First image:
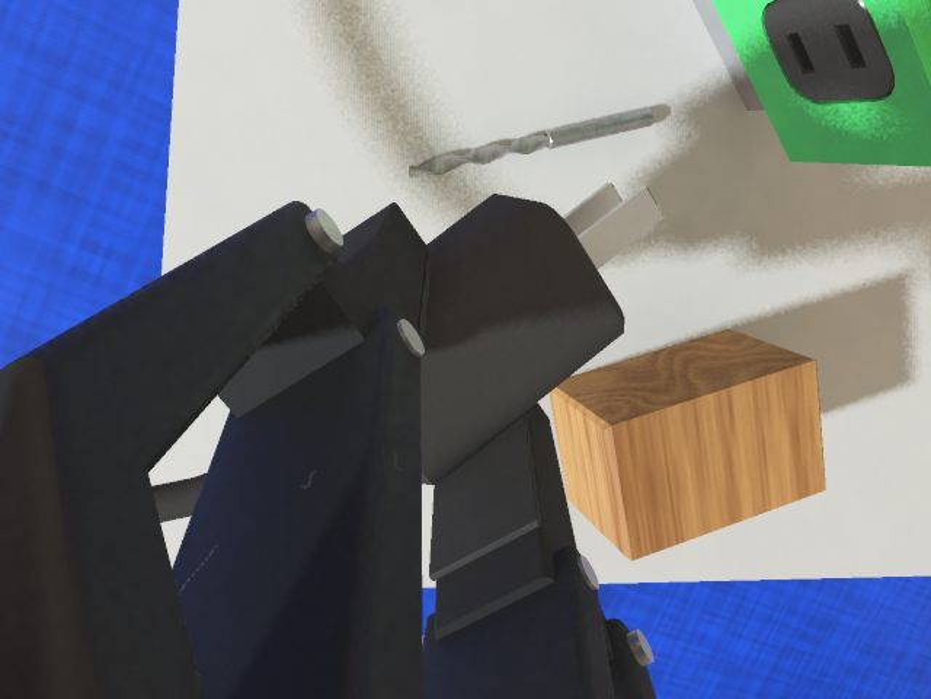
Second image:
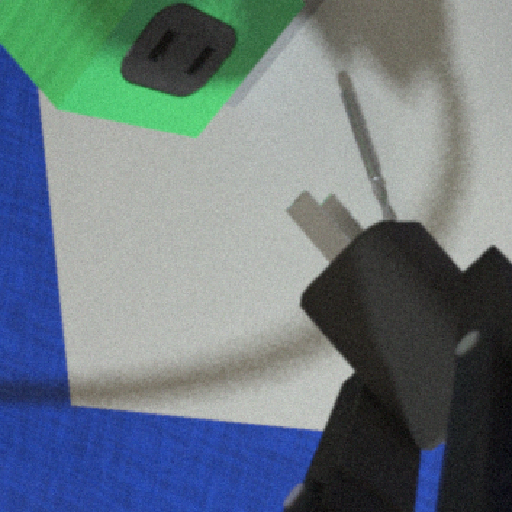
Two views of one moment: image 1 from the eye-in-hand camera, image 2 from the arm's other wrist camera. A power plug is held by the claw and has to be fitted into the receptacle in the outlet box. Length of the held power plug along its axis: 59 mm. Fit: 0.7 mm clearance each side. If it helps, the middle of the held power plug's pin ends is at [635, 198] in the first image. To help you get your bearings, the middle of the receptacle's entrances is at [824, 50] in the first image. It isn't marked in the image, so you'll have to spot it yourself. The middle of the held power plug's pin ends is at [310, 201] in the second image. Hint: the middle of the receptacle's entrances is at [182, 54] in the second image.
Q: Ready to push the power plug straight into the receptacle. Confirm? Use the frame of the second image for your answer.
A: Yes. It's lined up and straight, so slide it straight in.
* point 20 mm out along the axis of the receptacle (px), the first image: [739, 116]
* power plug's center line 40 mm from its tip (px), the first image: [454, 340]
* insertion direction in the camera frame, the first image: [0.78, -0.62, 0.09]
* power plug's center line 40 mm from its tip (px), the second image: [427, 338]
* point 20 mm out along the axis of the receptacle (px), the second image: [240, 121]
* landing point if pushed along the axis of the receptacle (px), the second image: [183, 53]
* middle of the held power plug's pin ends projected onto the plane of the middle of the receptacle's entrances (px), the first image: [823, 50]
